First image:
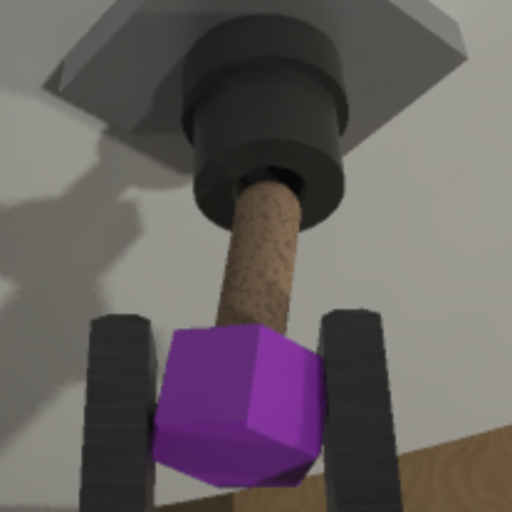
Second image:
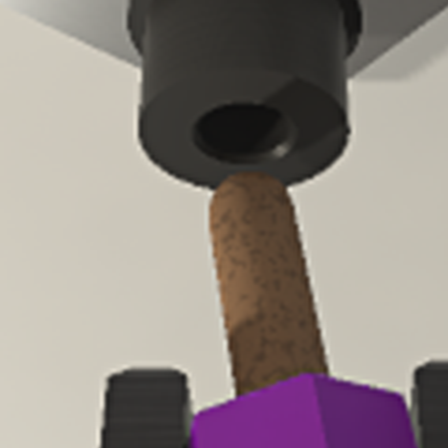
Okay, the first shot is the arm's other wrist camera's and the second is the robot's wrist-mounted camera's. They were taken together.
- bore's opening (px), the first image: (269, 191)
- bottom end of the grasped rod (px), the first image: (271, 188)
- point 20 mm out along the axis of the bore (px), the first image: (276, 310)
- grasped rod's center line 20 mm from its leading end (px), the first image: (252, 314)
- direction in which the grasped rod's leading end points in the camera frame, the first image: [0.13, -0.70, 0.70]
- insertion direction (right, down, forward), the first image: [-0.02, -0.68, 0.73]
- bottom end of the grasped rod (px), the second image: (245, 180)
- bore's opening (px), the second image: (244, 134)
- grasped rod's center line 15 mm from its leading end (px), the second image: (268, 308)
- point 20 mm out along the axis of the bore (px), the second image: (242, 314)
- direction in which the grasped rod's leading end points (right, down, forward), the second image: [-0.18, -0.74, 0.65]
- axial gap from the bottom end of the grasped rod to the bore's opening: 2.9 mm
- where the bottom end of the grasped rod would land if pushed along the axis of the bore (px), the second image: (245, 156)
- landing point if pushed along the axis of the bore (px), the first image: (270, 172)
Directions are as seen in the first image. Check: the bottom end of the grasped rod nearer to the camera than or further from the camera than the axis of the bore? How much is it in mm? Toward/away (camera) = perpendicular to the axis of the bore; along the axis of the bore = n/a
nearer, 3.9 mm
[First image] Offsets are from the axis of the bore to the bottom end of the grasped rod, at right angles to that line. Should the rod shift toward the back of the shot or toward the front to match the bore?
Toward the back
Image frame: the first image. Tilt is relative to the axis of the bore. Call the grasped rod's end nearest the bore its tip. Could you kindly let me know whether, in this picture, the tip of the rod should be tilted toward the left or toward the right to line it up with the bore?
The tip should be tilted toward the left.
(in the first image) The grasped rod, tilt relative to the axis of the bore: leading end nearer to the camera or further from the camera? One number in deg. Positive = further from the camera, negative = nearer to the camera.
-1
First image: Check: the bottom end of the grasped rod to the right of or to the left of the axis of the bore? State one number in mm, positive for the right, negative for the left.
0.3
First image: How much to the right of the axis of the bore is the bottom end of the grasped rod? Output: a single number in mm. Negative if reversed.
0.3
